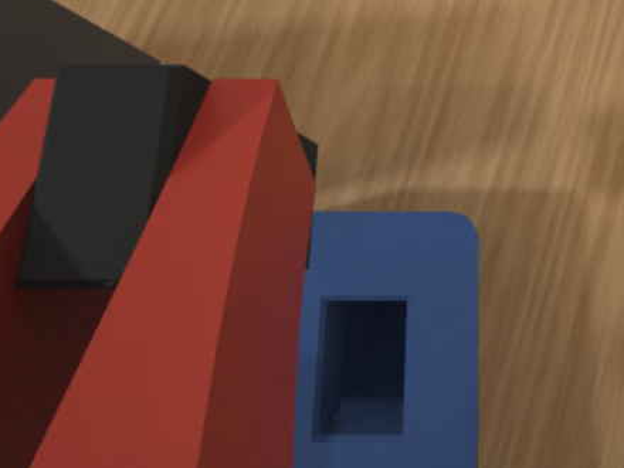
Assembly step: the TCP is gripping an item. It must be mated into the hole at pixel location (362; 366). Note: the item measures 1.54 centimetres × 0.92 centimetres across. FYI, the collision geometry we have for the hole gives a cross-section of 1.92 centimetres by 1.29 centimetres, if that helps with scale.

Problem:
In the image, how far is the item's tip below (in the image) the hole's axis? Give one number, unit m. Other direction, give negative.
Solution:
-0.0230

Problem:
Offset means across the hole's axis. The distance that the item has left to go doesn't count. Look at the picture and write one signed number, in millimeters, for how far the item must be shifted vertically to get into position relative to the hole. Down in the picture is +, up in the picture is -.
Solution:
+23.0 mm
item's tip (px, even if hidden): (279, 205)
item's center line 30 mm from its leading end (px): (165, 183)
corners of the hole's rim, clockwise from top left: (325, 300), (406, 300), (402, 436), (316, 436)

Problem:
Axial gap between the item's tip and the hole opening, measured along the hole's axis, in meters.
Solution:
Hard to tell when looking along the axis: probably 0.0210 to 0.0330 m. A side view would settle it.
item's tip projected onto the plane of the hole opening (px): (325, 214)
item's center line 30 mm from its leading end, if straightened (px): (165, 183)
